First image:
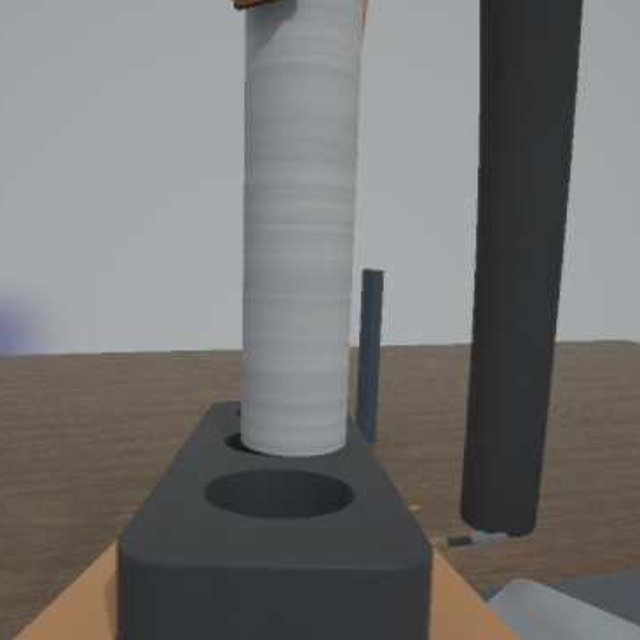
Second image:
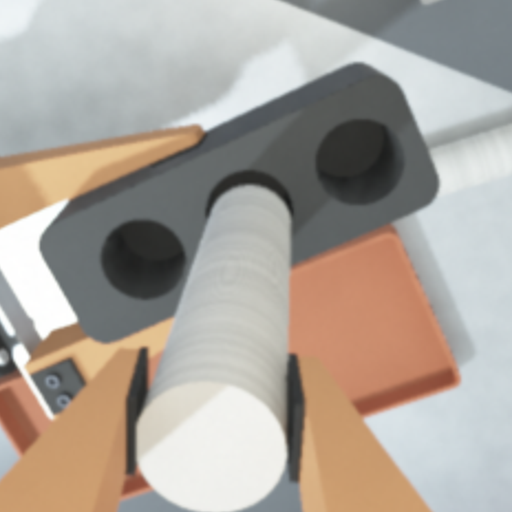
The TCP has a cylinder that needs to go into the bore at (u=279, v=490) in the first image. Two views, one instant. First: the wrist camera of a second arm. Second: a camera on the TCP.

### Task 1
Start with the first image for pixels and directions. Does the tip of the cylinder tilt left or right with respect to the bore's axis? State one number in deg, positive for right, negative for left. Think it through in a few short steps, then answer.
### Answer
Tip at (293, 438)
50 mm back along its center line: (299, 209)
If it were straight, that would be at (299, 211)
The difference has a component of 0.3 px left
At about 4.71 px/mm, that's 0.3 / 4.71 = 0.1 mm
Its tail end leans asin(0.1 / 50) = 0° that way
Answer: 0
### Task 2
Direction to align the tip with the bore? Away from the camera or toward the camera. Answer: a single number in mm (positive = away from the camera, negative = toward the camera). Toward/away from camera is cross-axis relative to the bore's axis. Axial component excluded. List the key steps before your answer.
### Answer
The first image: tip at (293, 438), bore at (279, 490)
The second image: tip at (250, 224), bore at (143, 260)
Let g be the gap along the axis, d the offset away from the first image's camera, and s the offset to the right in the first image
s ≈ 2.5 mm
In the first image it looks 11.4 mm out along the axis: 0.95 g + 0.32 d = 11.4
In the second image it looks -20.0 mm out along the axis: 0.39 g - 0.66 d + 0.64 s = -20.0
Solving: g = 0.8 mm, d = 33.2 mm
Answer: -33.2
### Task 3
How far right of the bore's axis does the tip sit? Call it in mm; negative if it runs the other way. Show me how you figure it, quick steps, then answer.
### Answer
Tip at (293, 438), bore at (279, 490)
Gap along the axis ≈ 1.0 mm
Pushed straight in, it lands at (293, 443)
Its miss has a component of 12.6 px right
Scale that way ≈ 5.12 px/mm
Offset = 12.6 / 5.12 = 2.5 mm
Answer: 2.5
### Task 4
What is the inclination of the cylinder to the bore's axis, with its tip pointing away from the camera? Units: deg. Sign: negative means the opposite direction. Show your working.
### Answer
If it were straight, the cylinder would be seen about 77° from end-on
It's seen about 73° from end-on
Its tail end leans 77 - 73 = 4° toward the camera, so its tip points away from the camera
Answer: 4
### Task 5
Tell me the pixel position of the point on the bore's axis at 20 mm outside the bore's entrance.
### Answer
(282, 371)
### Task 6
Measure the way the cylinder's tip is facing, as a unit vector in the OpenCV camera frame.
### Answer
[-0.02, 0.99, 0.17]
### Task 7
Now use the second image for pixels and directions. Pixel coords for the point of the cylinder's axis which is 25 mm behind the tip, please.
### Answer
(244, 258)
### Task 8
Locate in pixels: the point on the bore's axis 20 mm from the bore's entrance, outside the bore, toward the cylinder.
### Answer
(132, 287)
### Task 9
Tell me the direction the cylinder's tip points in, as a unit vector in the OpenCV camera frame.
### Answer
[0.08, -0.28, 0.96]
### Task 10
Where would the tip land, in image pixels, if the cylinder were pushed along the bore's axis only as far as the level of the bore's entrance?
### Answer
(250, 223)
